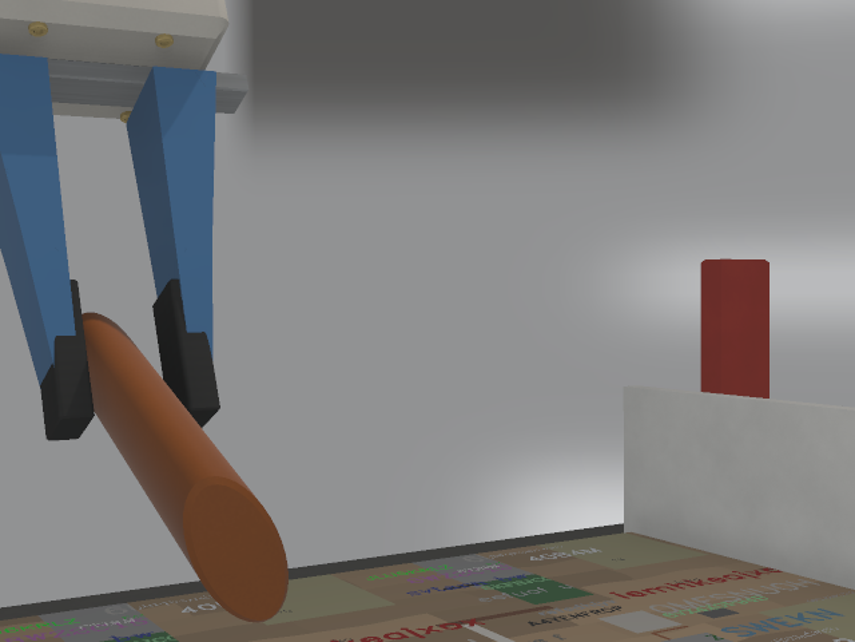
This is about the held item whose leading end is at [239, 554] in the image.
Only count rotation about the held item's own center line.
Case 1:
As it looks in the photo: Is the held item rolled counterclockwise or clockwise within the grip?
Counterclockwise

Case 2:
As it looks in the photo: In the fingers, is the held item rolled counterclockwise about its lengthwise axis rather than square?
Yes
